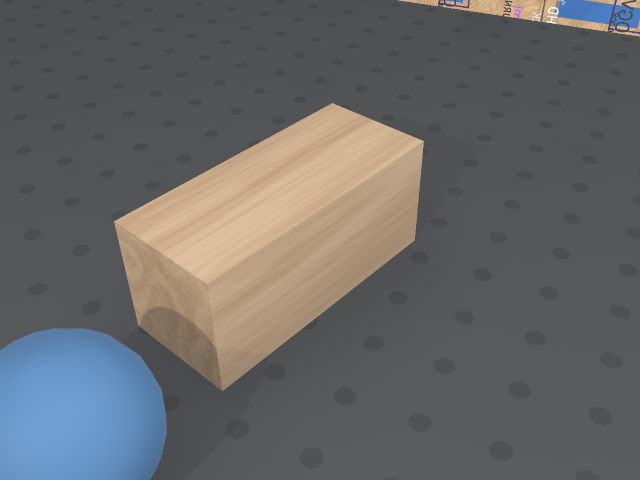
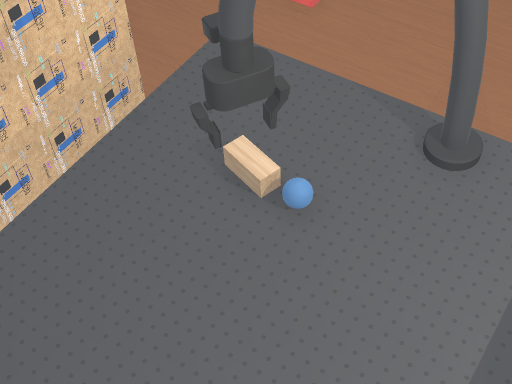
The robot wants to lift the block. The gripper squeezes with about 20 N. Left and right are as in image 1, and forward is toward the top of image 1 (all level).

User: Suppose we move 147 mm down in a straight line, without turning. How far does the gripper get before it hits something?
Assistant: About 93 mm
